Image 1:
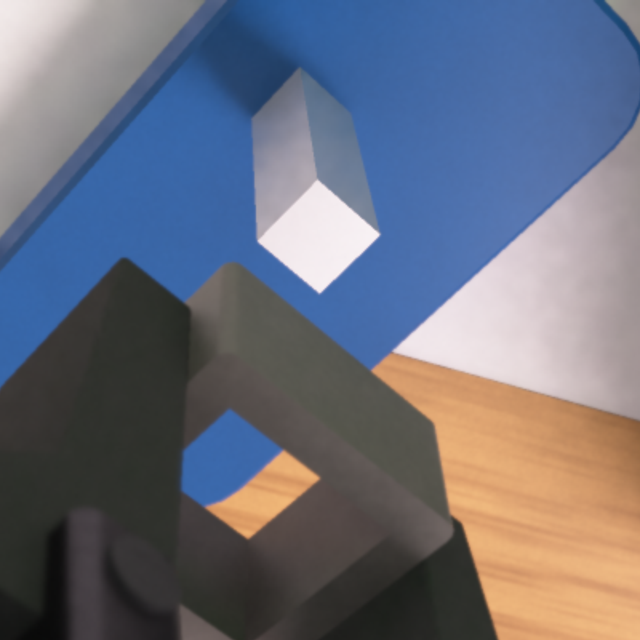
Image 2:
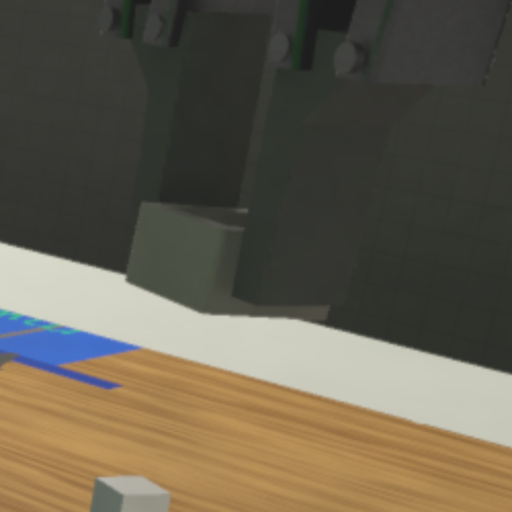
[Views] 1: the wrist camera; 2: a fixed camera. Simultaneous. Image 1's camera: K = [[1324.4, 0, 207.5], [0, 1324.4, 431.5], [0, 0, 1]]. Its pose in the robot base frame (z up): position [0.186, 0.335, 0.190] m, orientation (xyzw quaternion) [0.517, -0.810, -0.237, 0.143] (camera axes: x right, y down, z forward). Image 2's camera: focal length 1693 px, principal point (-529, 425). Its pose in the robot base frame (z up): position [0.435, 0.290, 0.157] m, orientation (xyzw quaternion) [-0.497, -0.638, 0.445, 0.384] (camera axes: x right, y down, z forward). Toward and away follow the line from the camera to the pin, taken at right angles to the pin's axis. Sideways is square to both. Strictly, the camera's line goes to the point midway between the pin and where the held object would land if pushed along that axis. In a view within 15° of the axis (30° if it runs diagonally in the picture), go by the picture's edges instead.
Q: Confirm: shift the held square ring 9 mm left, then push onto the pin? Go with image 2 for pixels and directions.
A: Not yet. Swing the held square ring's rear end 2° left, pivoting on its leading end. Then make that move, and push it straight on.
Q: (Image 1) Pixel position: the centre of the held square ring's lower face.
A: (241, 432)
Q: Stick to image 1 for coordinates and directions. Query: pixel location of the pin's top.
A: (318, 238)
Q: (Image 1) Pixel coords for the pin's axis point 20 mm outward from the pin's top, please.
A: (331, 324)
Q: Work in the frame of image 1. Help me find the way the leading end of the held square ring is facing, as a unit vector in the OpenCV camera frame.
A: [0.04, -0.56, 0.83]
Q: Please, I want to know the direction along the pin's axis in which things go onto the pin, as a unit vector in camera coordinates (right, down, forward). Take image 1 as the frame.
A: [0.01, -0.53, 0.85]
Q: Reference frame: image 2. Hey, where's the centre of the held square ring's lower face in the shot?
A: (222, 300)
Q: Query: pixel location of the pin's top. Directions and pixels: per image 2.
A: (133, 485)
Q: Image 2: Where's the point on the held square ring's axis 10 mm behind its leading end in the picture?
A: (235, 243)
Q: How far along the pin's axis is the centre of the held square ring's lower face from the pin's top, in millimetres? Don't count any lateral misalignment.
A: 35 mm
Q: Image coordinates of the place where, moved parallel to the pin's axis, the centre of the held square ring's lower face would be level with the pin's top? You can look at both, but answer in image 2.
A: (185, 493)
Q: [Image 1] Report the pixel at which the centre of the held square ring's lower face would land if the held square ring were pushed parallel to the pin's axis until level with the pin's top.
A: (238, 258)
